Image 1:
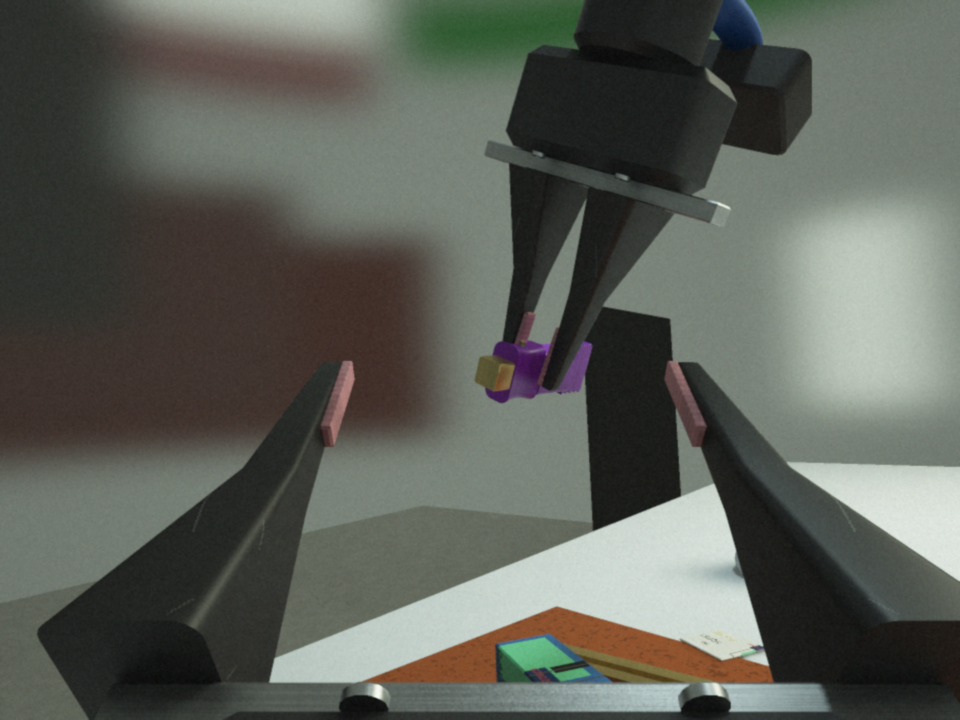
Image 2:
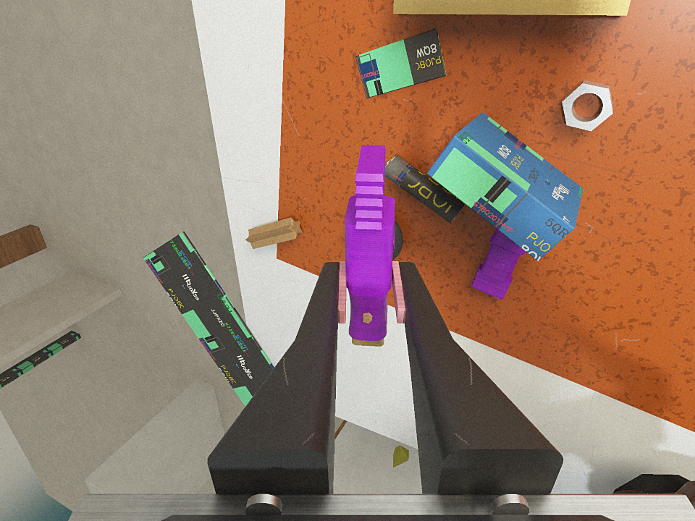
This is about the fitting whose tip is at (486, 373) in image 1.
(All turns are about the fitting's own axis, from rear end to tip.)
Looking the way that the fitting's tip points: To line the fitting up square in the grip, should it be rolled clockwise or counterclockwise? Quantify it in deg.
counterclockwise, 4.9°
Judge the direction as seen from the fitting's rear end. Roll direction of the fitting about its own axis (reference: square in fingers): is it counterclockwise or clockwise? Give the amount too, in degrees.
clockwise, 4.9°
